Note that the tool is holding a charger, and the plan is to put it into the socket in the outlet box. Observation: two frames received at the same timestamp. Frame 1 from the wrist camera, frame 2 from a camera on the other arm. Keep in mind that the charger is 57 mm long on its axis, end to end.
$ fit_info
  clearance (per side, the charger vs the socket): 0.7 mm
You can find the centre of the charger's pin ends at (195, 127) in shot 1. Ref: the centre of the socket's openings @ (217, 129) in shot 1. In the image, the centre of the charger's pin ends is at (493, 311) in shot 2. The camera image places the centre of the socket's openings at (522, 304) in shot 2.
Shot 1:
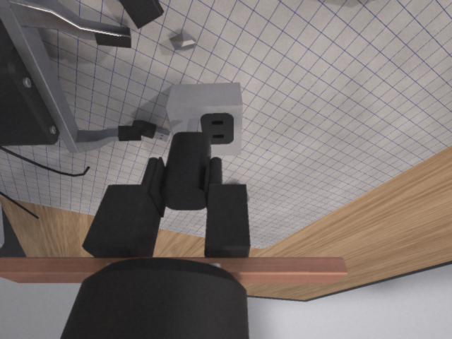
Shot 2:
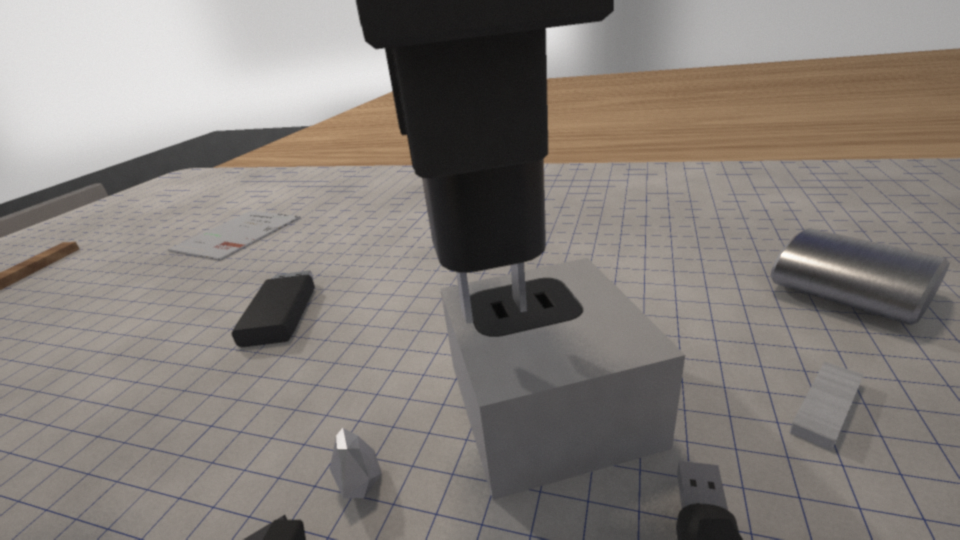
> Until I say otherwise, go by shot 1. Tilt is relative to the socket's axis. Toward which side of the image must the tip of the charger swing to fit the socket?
Left
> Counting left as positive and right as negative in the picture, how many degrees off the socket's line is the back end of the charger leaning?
2°
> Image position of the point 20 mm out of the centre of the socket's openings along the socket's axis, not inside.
(217, 149)
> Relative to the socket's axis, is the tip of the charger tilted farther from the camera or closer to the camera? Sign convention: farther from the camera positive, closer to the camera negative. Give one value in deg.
0
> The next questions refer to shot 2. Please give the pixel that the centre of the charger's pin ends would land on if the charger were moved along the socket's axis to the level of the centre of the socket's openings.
(497, 344)
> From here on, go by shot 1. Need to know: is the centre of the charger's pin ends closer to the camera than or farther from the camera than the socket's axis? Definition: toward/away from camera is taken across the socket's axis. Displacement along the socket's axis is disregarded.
closer
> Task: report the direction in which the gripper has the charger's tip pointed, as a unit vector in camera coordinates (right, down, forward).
[0.00, -0.76, 0.65]
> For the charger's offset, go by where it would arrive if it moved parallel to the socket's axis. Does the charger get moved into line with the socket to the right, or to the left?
right
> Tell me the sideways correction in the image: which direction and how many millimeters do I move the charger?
Right, 15.7 mm
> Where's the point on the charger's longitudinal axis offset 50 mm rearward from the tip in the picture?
(186, 188)
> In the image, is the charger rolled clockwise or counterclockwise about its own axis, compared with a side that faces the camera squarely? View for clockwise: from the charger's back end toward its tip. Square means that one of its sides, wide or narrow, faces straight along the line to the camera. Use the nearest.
counterclockwise
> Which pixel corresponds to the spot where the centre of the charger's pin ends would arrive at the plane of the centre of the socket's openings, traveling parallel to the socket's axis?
(196, 118)
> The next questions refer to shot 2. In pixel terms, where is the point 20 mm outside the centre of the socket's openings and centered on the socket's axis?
(517, 238)
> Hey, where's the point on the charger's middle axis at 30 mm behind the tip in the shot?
(481, 189)
